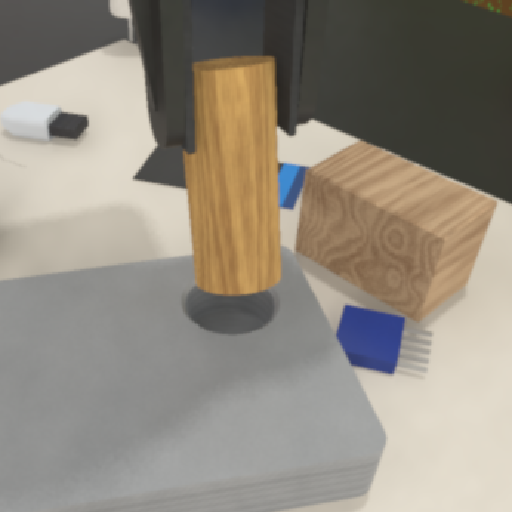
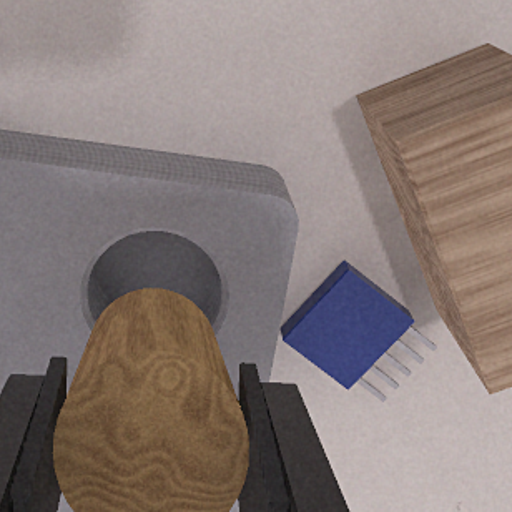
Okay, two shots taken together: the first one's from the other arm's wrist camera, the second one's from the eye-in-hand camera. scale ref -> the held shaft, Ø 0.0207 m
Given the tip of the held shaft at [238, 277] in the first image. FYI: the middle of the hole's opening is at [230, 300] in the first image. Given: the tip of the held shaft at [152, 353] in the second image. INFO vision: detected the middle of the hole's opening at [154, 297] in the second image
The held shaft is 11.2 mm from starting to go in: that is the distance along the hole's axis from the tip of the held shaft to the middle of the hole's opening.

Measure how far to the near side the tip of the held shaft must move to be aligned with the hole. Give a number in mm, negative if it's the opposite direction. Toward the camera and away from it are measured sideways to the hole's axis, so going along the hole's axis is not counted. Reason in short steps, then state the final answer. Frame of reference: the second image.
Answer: The second image: tip at [152, 353], hole at [154, 297]
The first image: tip at [238, 277], hole at [230, 300]
Let g be the gap along the axis, d the offset away from the second image's camera, and s the offset to the right in the second image
s ≈ 0.0 mm
In the second image it looks 8.8 mm out along the axis: 0.44 g + 0.9 d = 8.8
In the first image it looks 5.7 mm out along the axis: 0.75 g - 0.61 d + 0.25 s = 5.7
Solving: g = 11.1 mm, d = 4.3 mm
Final answer: 4.3

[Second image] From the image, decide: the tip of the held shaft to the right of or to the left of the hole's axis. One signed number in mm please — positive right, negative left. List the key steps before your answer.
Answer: Tip at [152, 353], hole at [154, 297]
Gap along the axis ≈ 11.2 mm
Pushed straight in, it lands at [153, 320]
Its miss has a component of 0.3 px left
Scale that way ≈ 5.84 px/mm
Offset = 0.3 / 5.84 = 0.1 mm
Final answer: -0.1

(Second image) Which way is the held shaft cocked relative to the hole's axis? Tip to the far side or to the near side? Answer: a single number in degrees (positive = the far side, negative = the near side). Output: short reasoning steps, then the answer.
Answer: Tip at [152, 353]
30 mm back along its center line: [151, 402]
If it were straight, that would be at [148, 473]
The difference has a component of 64.1 px to the near side
At about 6.92 px/mm, that's 64.1 / 6.92 = 9.3 mm
Its rear end leans asin(9.3 / 30) = 18° that way, so its tip points to the far side
Final answer: 18
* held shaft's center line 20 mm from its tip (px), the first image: [233, 197]
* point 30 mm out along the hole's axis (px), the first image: [235, 202]
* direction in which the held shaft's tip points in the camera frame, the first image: [0.11, 0.88, 0.47]
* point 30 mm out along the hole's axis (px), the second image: [151, 394]
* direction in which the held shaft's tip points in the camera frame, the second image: [0.01, 0.06, 1.00]
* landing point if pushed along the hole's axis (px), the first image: [235, 311]

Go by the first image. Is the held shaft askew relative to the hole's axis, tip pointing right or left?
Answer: right

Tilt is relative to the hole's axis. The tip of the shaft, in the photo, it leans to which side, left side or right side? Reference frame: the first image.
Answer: right
